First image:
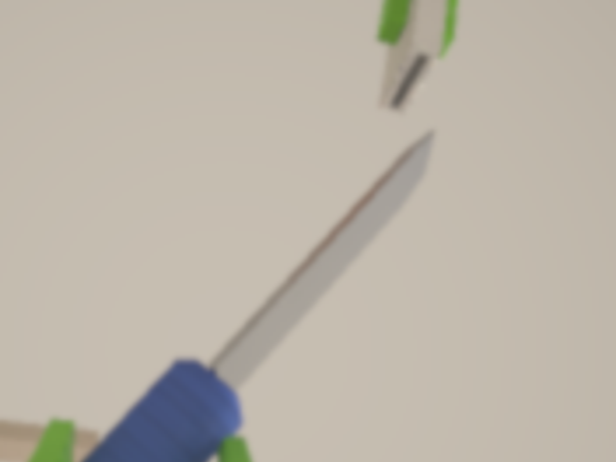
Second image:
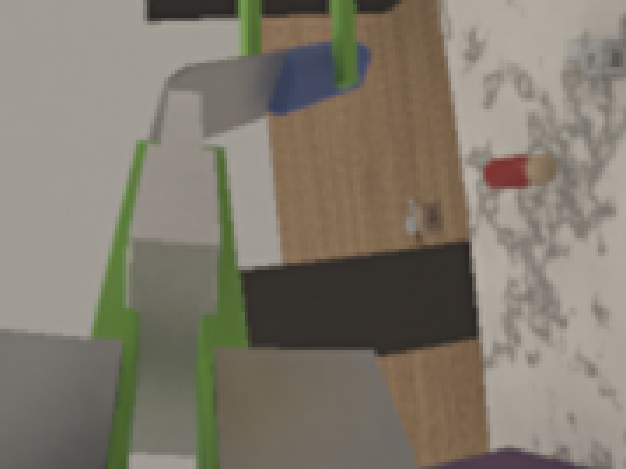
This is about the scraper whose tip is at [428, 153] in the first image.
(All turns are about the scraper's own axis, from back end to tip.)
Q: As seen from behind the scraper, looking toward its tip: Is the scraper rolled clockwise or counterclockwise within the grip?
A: counterclockwise
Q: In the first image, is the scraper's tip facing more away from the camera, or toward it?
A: away
